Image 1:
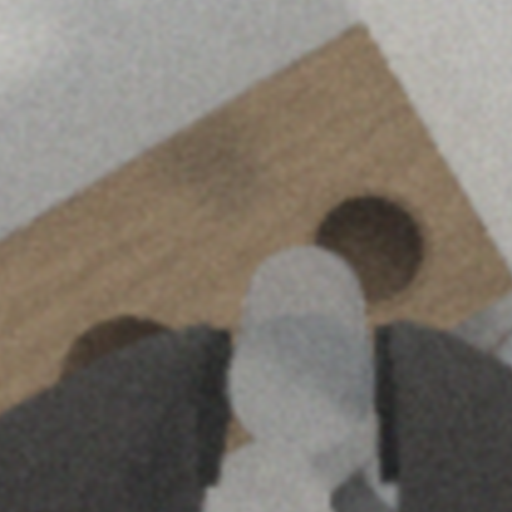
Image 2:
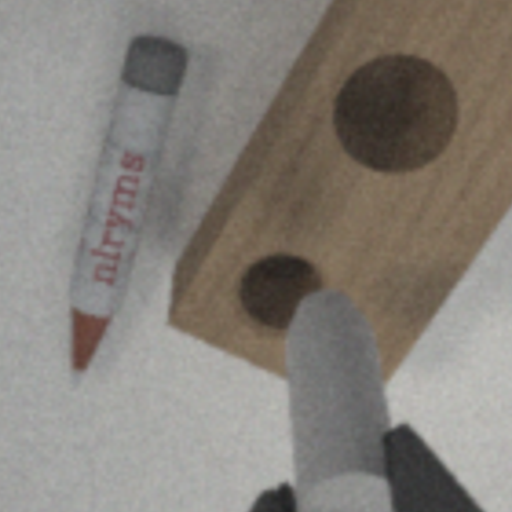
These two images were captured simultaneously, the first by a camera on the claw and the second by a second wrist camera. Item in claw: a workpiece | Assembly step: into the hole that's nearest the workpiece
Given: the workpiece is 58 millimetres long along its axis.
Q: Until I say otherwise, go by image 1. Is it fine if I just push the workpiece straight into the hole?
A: No. Tilt the workpiece's back end 2° down in the image, pivoting on its tip. Shift the workpiece 10.3 mm right and 1.8 mm up in the image. Then push it straight in.
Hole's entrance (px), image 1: (369, 251)
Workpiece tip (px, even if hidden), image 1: (304, 290)
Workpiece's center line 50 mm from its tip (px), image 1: (302, 366)
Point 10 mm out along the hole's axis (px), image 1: (370, 264)
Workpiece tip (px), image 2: (326, 315)
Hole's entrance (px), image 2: (282, 295)
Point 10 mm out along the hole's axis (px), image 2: (283, 318)
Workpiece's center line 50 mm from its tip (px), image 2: (347, 480)
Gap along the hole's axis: 20.7 mm
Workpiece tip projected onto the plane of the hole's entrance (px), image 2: (319, 267)
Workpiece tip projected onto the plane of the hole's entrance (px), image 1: (307, 262)
